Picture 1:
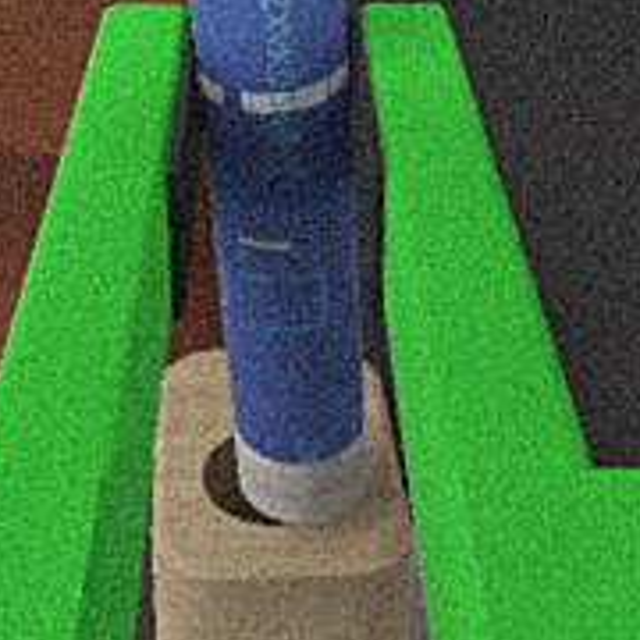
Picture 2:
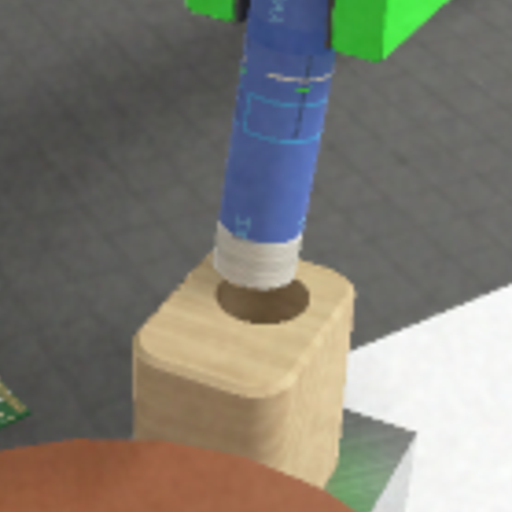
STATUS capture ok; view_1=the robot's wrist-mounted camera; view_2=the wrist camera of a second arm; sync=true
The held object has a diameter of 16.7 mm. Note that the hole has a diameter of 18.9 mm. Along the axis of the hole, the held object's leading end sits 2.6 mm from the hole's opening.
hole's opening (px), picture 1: [272, 473]
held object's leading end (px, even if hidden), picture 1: [303, 475]
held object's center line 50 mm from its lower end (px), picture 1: [279, 158]
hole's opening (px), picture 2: [262, 296]
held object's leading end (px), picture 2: [253, 270]
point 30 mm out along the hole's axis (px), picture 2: [269, 164]
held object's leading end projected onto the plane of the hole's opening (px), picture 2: [252, 281]
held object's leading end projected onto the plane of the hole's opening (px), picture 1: [303, 492]
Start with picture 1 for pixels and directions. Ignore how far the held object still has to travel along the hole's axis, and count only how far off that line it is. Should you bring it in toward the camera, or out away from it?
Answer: Out away from it
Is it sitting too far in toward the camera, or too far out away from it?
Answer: Too far in toward the camera
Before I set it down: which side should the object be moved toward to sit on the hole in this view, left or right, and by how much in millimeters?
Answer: Left, 4.1 millimeters
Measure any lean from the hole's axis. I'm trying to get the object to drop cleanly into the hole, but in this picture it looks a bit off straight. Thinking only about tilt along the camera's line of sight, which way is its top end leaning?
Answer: Toward the camera
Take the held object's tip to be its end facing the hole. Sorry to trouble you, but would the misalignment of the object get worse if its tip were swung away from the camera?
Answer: Yes
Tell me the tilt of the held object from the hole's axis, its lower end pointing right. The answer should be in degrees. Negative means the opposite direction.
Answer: 3
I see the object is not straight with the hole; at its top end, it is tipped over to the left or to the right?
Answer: It is tipped to the left.
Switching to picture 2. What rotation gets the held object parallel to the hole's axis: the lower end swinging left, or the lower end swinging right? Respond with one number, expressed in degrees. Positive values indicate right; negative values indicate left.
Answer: 6
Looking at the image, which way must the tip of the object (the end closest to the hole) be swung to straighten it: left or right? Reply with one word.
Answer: right
